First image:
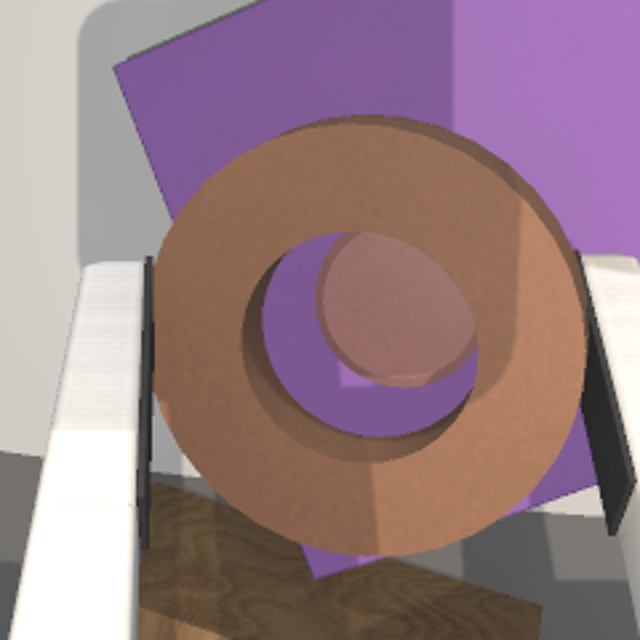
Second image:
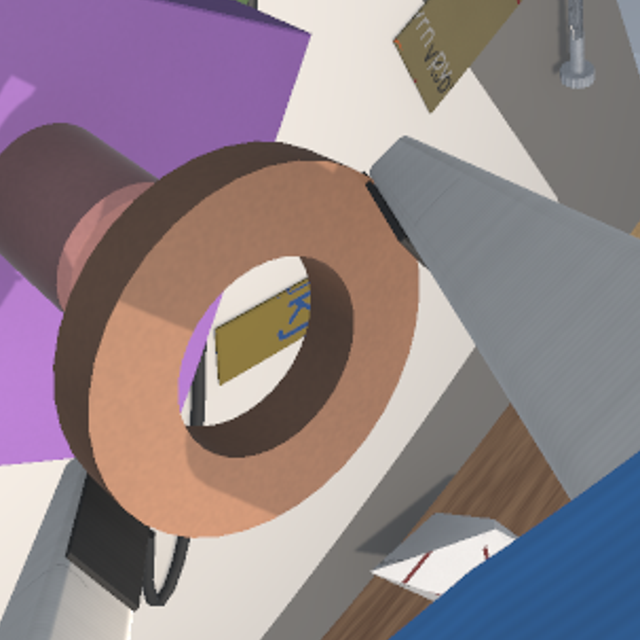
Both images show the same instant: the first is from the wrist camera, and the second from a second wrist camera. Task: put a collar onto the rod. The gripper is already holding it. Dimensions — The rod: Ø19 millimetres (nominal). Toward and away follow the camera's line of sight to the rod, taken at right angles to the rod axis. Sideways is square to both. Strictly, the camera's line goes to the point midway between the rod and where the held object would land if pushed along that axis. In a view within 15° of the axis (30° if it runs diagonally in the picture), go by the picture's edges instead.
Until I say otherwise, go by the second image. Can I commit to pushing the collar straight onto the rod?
Not yet. Tilt the collar's tail end 2° down in the image and 7° farther from the camera, pivoting on its leading end. Then slide it straight on.
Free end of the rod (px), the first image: [401, 301]
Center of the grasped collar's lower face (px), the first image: [373, 328]
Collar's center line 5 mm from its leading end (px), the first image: [362, 343]
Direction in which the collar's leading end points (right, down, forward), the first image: [0.31, -0.14, 0.94]
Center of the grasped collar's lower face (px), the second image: [228, 332]
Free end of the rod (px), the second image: [134, 264]
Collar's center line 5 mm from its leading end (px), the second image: [258, 351]
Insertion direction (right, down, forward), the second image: [-0.62, -0.33, 0.71]
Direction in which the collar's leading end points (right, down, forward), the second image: [-0.58, -0.22, 0.78]
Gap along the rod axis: 17 mm
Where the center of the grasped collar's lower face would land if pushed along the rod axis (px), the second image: [135, 259]
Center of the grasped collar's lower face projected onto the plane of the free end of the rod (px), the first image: [396, 303]
